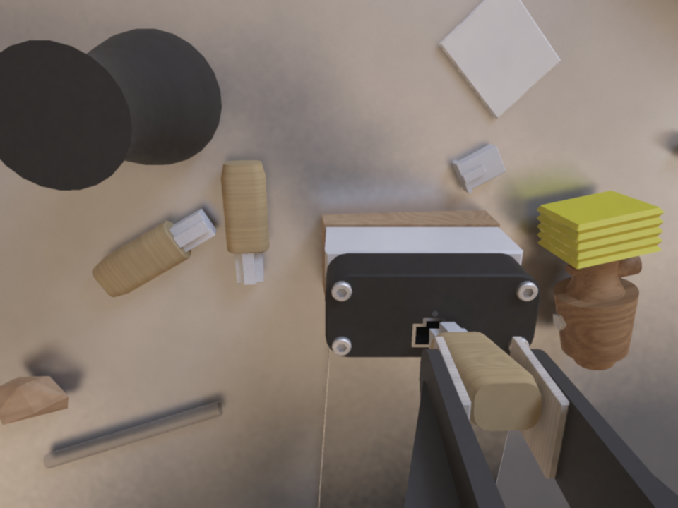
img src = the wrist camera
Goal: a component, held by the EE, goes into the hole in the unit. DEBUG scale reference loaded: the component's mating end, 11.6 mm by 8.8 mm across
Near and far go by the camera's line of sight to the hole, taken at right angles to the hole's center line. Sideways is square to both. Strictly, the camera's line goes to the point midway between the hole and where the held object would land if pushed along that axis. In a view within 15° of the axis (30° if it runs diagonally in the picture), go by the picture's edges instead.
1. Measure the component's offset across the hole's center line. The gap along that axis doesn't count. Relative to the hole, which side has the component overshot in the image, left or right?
Right

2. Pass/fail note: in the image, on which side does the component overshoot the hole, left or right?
Right

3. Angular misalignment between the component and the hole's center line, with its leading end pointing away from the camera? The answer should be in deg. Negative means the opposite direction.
+12

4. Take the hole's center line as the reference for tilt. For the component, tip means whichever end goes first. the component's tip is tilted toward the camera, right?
no

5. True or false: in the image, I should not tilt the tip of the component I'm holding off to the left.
True

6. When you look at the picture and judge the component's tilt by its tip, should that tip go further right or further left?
The tip should go further right.
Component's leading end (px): [446, 338]
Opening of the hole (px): [432, 335]
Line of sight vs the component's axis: 22 degrees
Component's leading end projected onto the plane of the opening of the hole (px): [444, 333]
